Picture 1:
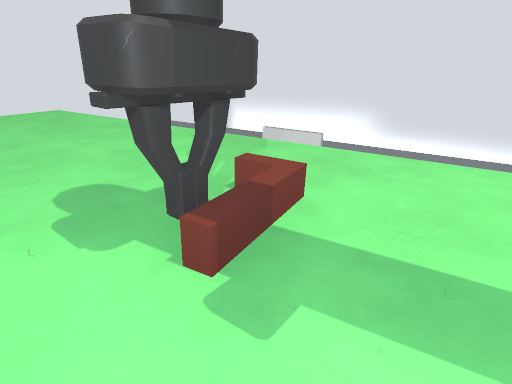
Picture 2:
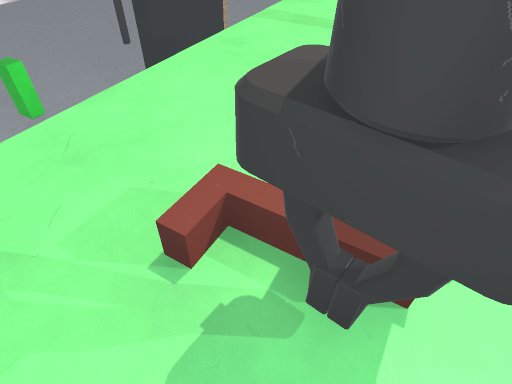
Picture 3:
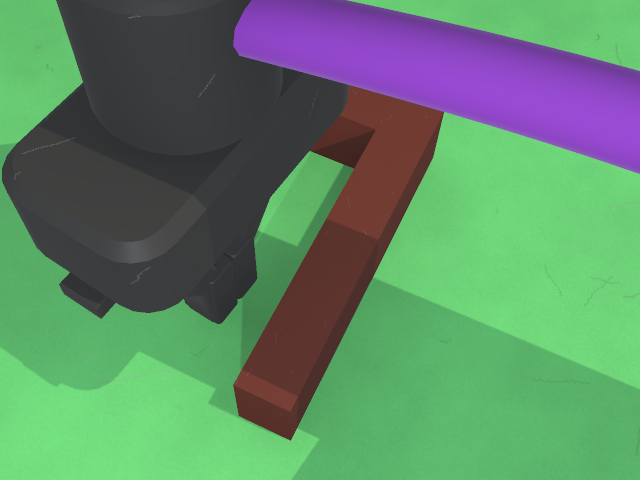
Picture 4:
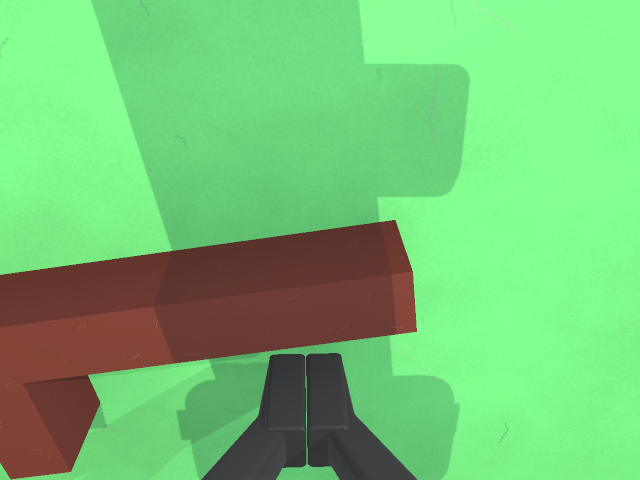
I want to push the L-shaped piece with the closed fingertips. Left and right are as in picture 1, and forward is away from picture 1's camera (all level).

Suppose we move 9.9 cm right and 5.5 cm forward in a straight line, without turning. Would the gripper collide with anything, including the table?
Yes.
